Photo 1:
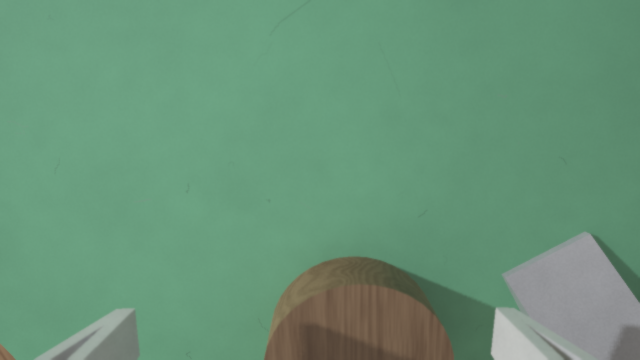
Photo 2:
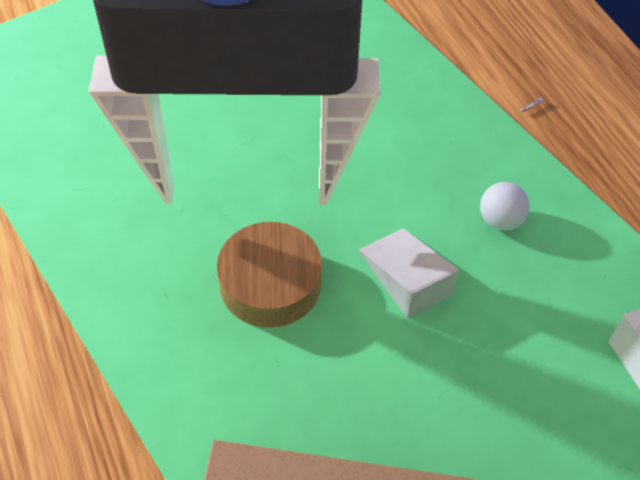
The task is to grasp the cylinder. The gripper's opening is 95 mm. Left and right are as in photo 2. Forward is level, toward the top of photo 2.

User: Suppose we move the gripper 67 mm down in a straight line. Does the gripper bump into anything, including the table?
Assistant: Yes
